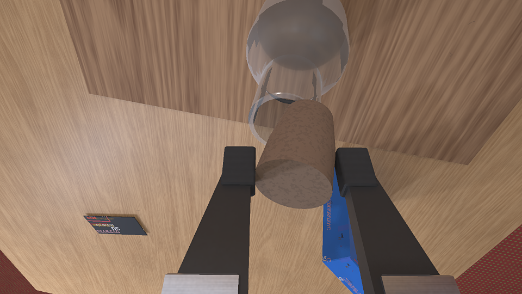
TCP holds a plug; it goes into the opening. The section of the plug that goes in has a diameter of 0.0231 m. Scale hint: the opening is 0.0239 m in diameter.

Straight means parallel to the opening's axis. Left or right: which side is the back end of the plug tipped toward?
Left

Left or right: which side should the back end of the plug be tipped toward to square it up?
Right

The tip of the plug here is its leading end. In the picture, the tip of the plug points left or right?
right

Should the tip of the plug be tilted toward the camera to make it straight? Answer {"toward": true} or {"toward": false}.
{"toward": false}

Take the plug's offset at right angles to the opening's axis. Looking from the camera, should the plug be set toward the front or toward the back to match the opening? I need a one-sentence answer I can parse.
It should be set toward the back.

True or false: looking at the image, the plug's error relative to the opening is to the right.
True

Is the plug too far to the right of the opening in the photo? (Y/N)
Y

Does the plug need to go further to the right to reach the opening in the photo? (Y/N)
N
